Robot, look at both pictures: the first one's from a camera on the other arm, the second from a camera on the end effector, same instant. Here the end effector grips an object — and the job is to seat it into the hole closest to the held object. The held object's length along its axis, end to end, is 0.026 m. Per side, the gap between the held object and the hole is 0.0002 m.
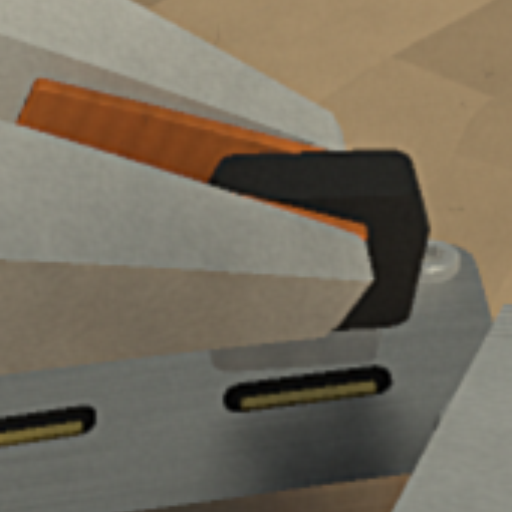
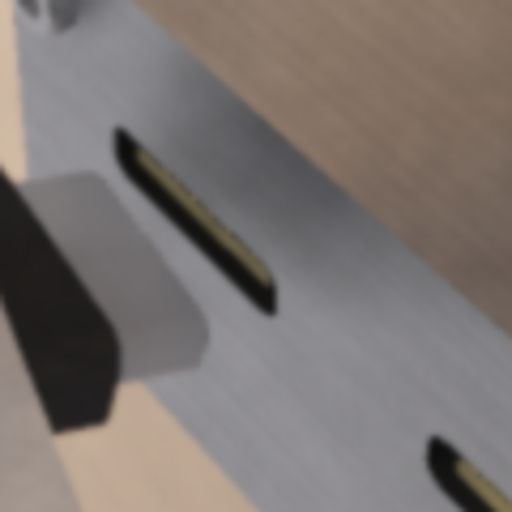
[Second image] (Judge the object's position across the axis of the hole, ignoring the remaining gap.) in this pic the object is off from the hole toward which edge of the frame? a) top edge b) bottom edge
b
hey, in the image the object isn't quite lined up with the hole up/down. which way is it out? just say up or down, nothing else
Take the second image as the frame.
down
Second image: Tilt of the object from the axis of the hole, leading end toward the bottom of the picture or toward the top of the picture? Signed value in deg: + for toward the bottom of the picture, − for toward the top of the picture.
+17
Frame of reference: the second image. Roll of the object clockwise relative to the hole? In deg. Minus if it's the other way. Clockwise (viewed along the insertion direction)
-4
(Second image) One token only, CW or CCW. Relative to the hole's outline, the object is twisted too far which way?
CCW
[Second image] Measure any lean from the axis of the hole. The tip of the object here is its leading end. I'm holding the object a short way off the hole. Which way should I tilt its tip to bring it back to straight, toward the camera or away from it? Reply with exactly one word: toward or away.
toward
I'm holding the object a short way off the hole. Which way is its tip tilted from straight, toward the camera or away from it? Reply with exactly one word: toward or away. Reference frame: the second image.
away
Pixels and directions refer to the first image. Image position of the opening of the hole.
(307, 388)
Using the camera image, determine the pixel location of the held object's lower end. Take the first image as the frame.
(294, 350)
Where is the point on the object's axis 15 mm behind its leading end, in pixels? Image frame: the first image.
(306, 255)
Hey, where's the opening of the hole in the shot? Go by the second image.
(191, 218)
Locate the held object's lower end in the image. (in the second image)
(143, 265)
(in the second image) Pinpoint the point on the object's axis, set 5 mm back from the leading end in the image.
(77, 277)
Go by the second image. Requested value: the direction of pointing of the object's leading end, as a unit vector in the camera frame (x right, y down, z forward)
[0.93, -0.13, 0.33]
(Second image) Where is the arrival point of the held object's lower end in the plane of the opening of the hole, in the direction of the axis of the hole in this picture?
(198, 234)
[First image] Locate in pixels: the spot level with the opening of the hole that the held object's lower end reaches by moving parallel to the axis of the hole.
(299, 384)
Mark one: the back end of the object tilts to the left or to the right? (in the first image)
right
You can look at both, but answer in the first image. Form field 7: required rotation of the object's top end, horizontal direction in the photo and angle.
Left, 10°
